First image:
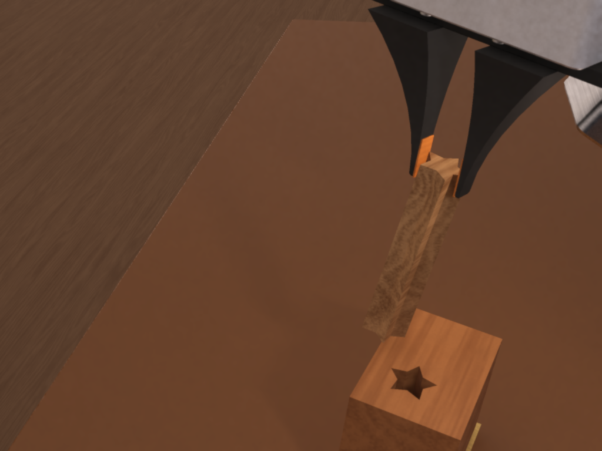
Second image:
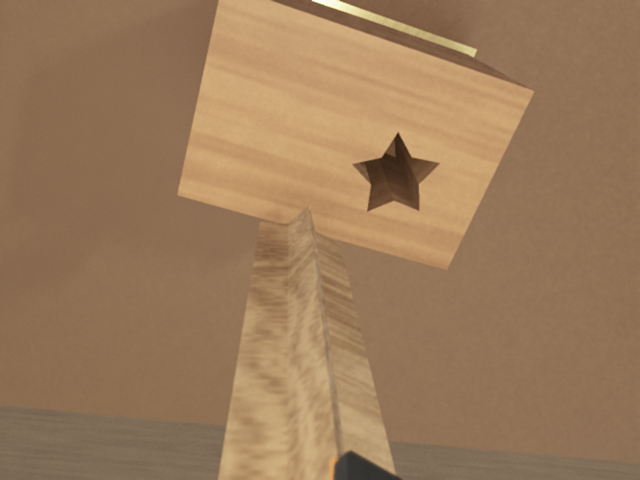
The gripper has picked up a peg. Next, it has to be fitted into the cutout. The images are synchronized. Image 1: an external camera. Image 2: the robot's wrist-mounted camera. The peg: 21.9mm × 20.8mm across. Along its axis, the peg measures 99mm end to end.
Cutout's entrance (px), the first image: [411, 381]
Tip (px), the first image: [383, 327]
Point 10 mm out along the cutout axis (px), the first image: [415, 366]
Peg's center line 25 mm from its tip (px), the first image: [397, 290]
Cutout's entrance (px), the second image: [395, 177]
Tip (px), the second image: [296, 244]
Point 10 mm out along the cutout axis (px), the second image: [401, 191]
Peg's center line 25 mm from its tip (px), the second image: [297, 285]
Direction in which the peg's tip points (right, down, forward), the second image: [-0.05, -0.35, 0.93]
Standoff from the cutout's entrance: 8.4 mm
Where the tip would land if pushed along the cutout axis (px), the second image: [297, 230]
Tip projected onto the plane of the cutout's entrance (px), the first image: [380, 340]
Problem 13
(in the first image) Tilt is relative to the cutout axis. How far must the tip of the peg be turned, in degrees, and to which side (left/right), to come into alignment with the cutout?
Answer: 6.6 degrees, right
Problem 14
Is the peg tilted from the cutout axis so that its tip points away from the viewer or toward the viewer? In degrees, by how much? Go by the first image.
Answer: Away, 1.3°
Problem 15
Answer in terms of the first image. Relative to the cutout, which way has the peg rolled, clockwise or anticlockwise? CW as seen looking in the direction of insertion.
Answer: Clockwise
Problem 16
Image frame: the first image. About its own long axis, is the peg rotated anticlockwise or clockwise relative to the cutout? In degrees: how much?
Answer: Clockwise, 17.4°
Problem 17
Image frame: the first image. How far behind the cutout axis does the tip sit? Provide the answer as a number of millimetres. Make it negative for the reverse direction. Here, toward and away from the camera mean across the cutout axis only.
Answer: 24.5
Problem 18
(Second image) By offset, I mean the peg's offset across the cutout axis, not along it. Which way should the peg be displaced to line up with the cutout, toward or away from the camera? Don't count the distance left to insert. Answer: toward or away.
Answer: toward
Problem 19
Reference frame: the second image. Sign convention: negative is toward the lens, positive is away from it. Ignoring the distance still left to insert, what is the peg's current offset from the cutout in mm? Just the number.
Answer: 11.5
